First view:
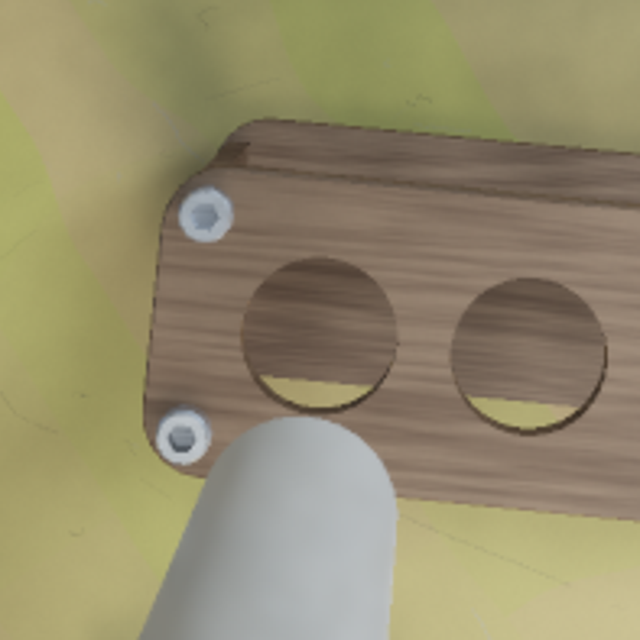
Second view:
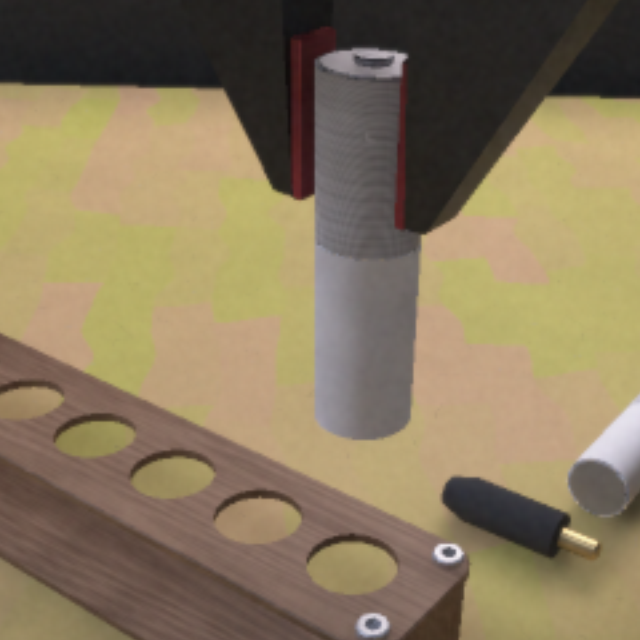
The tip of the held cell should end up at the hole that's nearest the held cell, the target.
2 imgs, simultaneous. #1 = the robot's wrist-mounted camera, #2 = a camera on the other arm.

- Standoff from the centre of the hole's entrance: 32 mm
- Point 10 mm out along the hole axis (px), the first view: (309, 368)

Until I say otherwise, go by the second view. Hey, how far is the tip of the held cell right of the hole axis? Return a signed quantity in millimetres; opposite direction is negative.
1
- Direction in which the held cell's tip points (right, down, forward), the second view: [-0.06, 0.84, 0.54]
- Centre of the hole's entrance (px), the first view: (319, 336)
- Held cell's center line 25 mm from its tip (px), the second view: (366, 295)
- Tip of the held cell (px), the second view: (362, 414)
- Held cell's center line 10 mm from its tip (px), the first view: (283, 574)
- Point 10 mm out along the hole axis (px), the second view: (353, 524)
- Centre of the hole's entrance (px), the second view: (352, 563)
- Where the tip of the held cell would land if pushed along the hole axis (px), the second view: (358, 547)
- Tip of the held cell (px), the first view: (298, 514)

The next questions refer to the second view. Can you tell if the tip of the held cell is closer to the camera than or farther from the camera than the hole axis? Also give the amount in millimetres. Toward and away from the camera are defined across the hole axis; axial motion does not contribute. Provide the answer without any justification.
5 mm farther
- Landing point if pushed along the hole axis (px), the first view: (332, 377)

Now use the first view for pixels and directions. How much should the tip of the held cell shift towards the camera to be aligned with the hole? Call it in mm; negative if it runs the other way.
4

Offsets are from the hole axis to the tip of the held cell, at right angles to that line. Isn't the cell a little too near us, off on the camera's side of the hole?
No
